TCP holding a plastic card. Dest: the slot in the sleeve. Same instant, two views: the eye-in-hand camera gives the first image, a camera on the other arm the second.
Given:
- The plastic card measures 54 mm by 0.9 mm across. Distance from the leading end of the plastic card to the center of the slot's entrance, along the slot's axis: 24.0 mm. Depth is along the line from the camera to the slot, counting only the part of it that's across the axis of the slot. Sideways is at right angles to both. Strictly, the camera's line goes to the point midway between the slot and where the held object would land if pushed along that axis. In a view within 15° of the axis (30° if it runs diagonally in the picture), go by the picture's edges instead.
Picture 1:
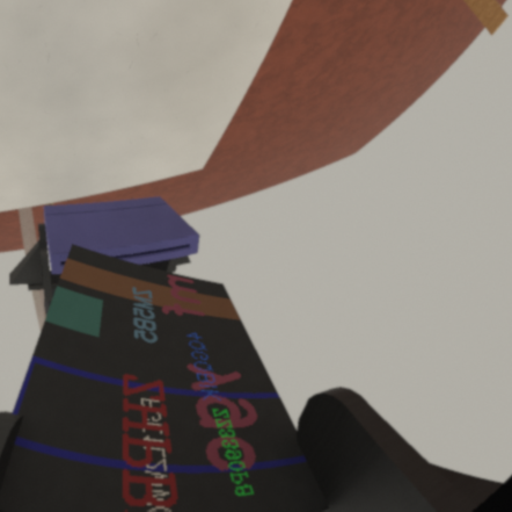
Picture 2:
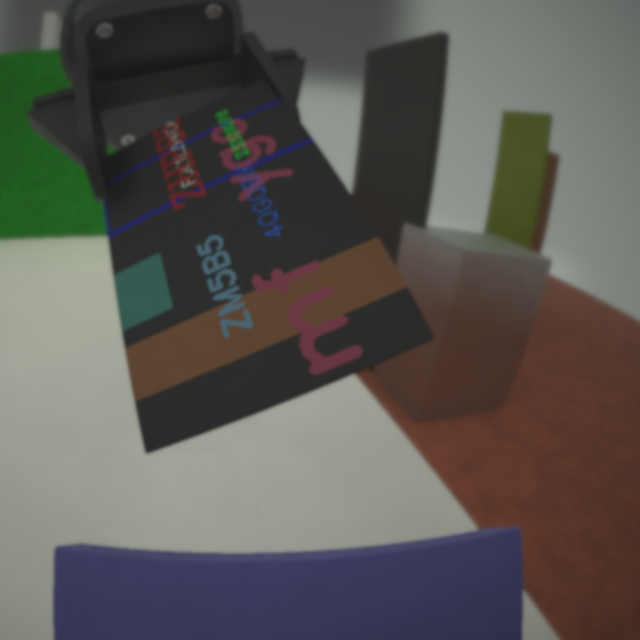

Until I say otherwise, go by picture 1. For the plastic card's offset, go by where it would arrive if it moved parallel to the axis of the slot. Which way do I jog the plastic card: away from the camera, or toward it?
away

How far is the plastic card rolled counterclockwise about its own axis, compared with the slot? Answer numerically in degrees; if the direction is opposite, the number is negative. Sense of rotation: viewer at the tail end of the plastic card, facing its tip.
-19

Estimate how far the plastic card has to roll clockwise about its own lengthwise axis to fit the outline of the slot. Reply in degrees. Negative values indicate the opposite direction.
-19

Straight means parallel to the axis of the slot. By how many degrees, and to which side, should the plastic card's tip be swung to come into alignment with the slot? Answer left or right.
12 degrees, left

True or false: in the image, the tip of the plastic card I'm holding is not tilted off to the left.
True

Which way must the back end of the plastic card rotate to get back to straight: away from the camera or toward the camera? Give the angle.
Away from the camera, 11°

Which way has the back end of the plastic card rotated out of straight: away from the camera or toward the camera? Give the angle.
Toward the camera, 11°

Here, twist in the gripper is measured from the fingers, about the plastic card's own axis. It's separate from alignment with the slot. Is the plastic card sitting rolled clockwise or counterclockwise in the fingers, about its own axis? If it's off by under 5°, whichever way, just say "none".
clockwise
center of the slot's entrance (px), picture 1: (129, 256)
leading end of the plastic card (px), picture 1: (150, 268)
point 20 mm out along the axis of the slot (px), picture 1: (145, 284)
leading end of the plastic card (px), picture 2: (285, 402)
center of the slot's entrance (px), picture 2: (299, 554)
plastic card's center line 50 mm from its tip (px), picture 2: (211, 197)
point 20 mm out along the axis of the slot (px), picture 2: (295, 411)
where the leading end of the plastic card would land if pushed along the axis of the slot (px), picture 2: (289, 548)
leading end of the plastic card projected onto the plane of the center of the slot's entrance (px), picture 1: (129, 235)

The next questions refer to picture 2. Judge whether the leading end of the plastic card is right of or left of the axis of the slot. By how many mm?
left, 1 mm

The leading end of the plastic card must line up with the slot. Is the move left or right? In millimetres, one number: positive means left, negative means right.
-1
